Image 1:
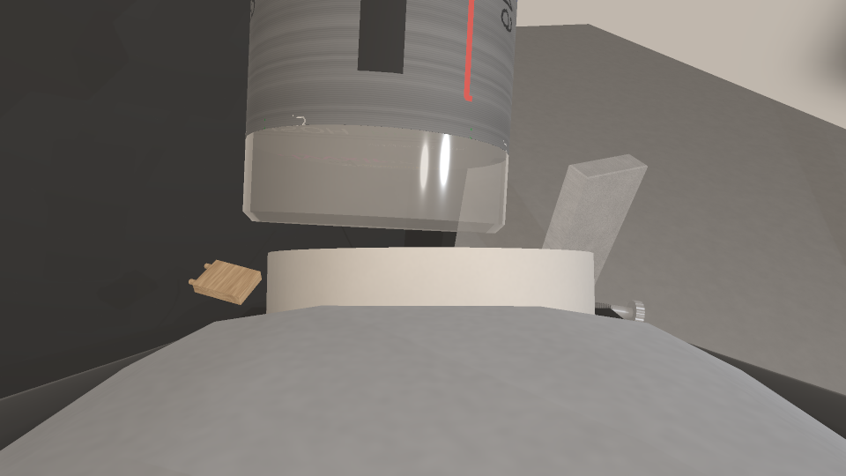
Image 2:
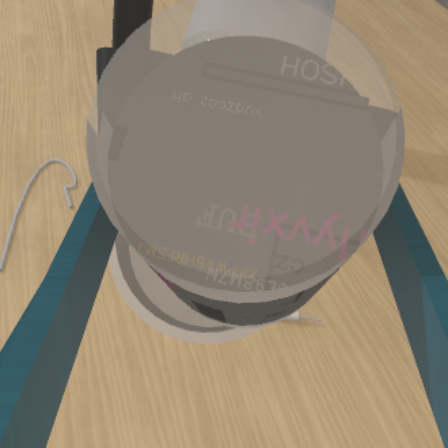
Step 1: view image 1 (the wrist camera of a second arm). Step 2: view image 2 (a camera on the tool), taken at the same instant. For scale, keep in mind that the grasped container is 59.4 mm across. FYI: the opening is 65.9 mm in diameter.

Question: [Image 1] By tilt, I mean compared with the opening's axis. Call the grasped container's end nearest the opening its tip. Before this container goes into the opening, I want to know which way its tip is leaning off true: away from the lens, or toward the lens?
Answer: Away from the lens

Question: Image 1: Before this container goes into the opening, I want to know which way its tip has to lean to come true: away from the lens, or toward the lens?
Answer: Toward the lens

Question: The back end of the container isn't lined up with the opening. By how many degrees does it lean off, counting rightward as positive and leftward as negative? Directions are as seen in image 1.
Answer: +3°

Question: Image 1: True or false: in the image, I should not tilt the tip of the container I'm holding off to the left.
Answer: True

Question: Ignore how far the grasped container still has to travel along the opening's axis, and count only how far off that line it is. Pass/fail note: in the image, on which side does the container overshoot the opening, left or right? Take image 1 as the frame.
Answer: Left

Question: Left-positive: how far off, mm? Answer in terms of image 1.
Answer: 12 mm
